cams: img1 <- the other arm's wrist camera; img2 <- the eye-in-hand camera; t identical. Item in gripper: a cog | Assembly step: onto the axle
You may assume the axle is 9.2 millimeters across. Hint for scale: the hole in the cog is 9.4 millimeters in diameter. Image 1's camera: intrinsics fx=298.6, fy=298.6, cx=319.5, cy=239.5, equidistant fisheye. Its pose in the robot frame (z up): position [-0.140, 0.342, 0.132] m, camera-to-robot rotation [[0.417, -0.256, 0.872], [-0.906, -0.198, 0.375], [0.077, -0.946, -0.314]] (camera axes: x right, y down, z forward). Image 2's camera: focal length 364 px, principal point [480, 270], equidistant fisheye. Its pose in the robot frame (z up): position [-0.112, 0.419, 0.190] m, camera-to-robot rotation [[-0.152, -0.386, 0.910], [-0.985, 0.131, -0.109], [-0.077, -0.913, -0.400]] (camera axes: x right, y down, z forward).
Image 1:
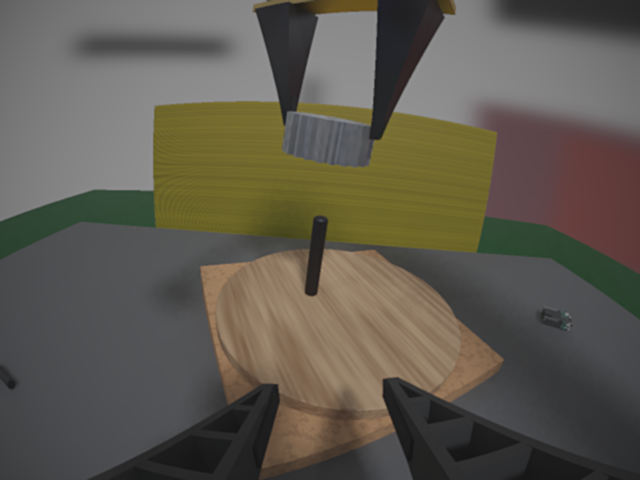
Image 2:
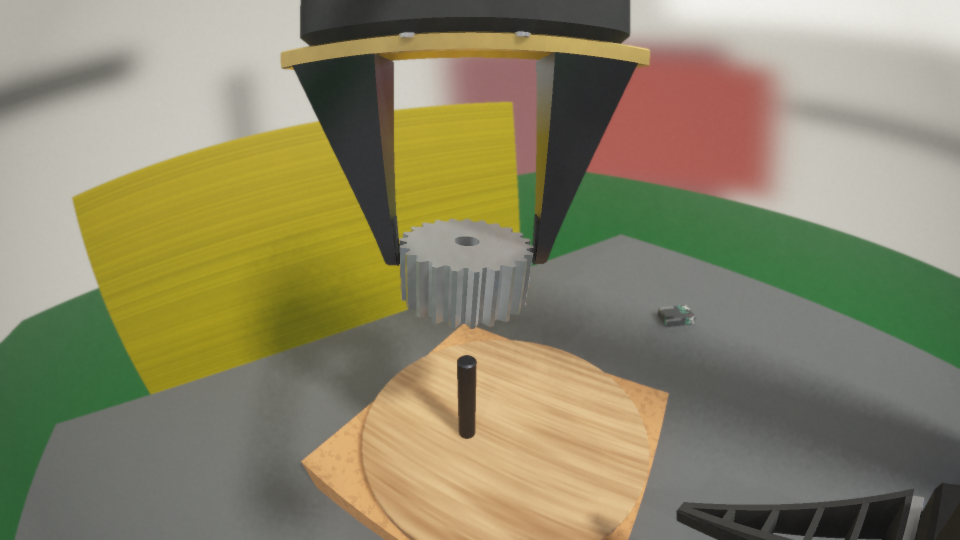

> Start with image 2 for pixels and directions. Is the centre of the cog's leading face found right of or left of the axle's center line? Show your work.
Leading end at [463, 291], axle at [466, 360]
Gap along the axis ≈ 37.9 mm
Pushed straight on, it lands at [464, 363]
Its miss has a component of 2.6 px left
Scale that way ≈ 2.19 px/mm
Offset = 2.6 / 2.19 = 1.2 mm
So: Left
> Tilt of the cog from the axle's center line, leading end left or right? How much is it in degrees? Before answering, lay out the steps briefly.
Leading end at [463, 291]
20 mm back along its center line: [466, 245]
If it were straight, that would be at [463, 245]
The difference has a component of 2.7 px right
At about 2.68 px/mm, that's 2.7 / 2.68 = 1.0 mm
Its rear end leans asin(1.0 / 20) = 3° that way, so its leading end points left
So: 3° left
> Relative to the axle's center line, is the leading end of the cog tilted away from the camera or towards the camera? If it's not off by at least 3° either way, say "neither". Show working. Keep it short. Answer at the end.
If it were straight, the cog would be seen about 60° from end-on
It's seen about 60° from end-on
Its rear end leans 60 - 60 = 0°
So: neither
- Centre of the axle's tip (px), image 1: [321, 217]
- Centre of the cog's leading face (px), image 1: [325, 155]
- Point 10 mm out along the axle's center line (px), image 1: [323, 201]
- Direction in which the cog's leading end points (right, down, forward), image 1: [-0.17, 0.89, 0.43]
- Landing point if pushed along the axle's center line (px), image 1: [317, 217]
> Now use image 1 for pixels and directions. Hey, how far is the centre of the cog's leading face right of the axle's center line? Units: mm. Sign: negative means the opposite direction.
-2.0
